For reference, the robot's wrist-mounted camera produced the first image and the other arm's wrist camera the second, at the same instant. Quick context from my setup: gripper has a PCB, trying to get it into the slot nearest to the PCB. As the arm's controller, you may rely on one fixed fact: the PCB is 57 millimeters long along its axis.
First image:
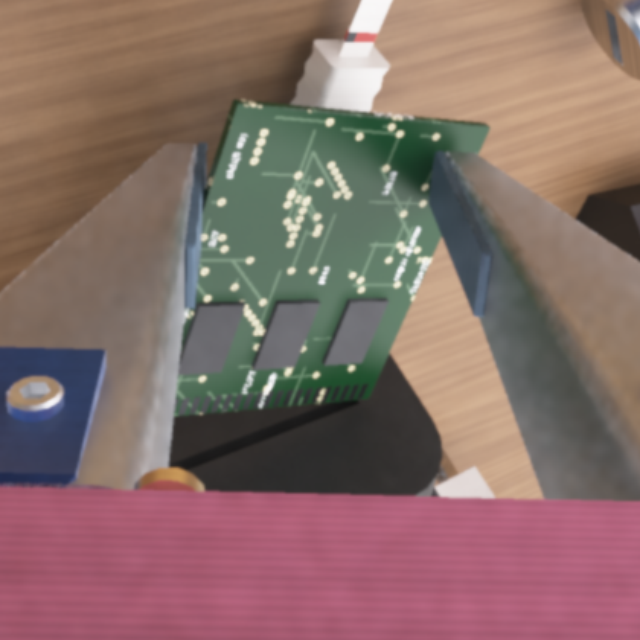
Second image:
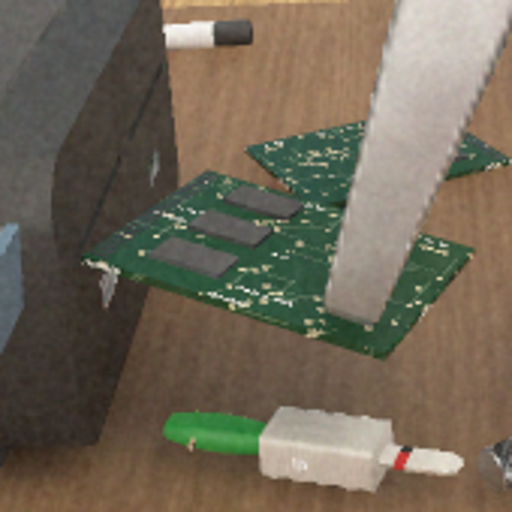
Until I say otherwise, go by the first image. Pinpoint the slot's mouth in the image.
[241, 443]

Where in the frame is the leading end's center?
[258, 406]

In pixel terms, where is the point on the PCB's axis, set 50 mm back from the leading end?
[355, 156]

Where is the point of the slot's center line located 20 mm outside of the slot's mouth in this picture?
[244, 379]

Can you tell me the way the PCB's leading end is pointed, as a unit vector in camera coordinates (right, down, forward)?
[-0.29, 0.86, 0.41]

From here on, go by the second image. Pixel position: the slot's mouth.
[99, 206]

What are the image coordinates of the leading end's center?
[147, 213]

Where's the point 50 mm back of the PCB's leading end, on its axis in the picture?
[394, 288]

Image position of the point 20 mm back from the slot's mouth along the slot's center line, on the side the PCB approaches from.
[204, 202]

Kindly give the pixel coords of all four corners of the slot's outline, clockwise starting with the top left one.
[120, 152], [121, 163], [75, 267], [73, 256]

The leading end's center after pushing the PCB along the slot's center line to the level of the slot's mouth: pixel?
[96, 214]

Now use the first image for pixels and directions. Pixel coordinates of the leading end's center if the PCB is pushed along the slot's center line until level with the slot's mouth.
[256, 435]

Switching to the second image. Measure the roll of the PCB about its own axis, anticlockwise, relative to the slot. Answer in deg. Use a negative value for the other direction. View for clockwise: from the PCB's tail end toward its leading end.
-2

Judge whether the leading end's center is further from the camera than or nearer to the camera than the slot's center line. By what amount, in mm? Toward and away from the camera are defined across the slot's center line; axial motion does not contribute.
nearer, 2.7 mm

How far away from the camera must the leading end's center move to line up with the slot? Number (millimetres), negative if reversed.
+2.7

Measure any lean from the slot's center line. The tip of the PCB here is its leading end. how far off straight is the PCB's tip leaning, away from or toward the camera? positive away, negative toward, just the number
+16°

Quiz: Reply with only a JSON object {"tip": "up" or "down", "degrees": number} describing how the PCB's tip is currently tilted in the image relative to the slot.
{"tip": "up", "degrees": 17}

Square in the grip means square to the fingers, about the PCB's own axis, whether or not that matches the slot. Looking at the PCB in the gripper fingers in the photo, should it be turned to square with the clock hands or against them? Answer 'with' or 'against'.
with

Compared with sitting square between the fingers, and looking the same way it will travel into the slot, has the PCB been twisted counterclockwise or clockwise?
counterclockwise
